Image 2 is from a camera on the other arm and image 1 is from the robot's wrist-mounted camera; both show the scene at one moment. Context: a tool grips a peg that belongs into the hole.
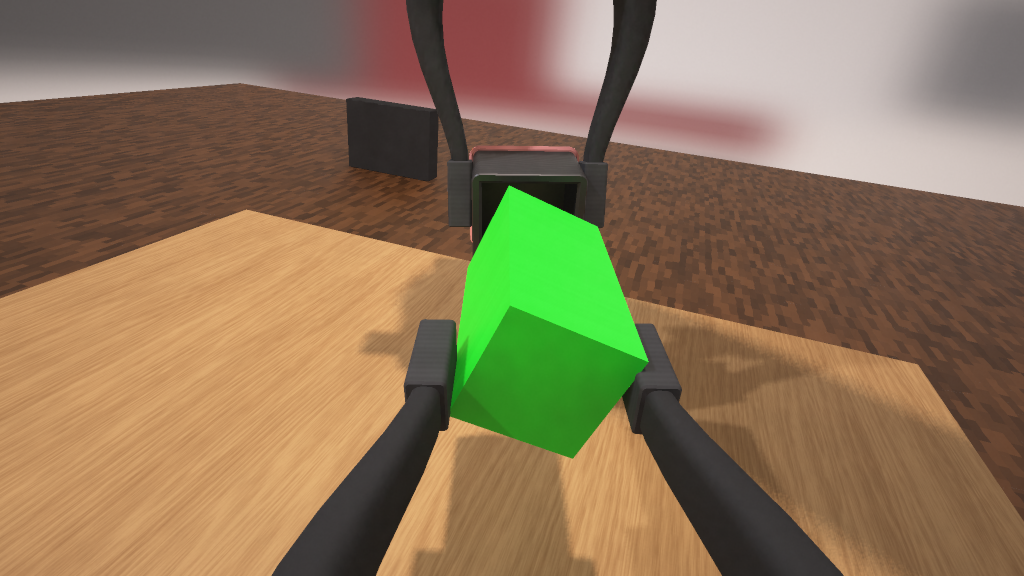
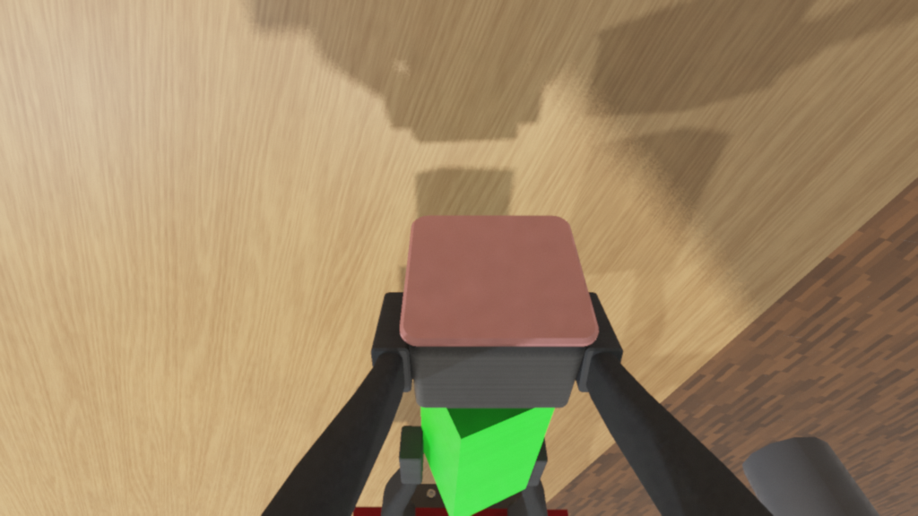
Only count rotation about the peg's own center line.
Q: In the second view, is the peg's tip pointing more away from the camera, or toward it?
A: Toward

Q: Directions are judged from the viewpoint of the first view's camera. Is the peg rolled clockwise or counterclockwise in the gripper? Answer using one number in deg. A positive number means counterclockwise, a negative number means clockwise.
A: -24

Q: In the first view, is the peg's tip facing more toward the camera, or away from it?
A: Away

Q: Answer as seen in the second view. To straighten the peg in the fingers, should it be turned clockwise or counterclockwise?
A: Clockwise

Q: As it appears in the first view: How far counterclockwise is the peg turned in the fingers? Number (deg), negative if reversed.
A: -24
